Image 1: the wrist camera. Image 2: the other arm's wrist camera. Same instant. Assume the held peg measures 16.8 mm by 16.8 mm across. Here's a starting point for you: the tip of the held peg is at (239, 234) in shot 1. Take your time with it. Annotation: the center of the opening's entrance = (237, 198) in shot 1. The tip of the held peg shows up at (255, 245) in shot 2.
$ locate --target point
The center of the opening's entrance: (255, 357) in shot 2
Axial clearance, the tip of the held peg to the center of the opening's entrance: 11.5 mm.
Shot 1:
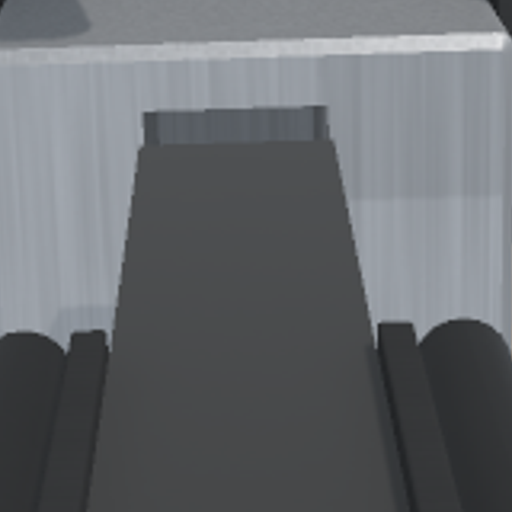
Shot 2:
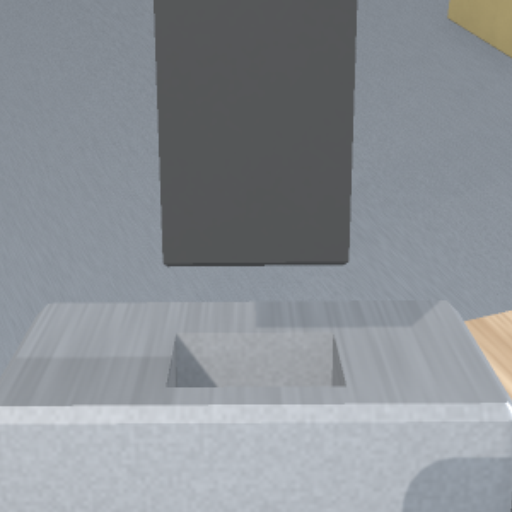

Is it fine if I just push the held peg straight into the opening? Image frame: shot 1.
Yes. It's lined up and straight, so slide it straight in.
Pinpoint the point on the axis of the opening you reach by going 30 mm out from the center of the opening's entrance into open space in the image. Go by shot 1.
(241, 302)
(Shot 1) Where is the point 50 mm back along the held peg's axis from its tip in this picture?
(245, 458)
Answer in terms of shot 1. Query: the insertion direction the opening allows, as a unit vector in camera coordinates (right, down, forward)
[0.03, -0.32, 0.95]
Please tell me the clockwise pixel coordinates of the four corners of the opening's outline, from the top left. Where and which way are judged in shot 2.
(175, 333), (333, 332), (346, 386), (165, 387)
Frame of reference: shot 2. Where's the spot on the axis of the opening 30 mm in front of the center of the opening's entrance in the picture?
(254, 43)
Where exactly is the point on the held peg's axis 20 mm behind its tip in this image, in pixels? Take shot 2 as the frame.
(254, 25)
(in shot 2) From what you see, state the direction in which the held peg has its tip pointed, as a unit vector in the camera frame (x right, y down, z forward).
[0.01, 0.91, 0.40]
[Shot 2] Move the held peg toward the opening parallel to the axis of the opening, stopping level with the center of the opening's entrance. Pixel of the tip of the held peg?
(255, 357)
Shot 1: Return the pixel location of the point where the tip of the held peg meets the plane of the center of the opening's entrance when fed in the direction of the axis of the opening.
(237, 198)
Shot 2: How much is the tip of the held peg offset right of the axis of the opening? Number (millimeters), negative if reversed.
0.0
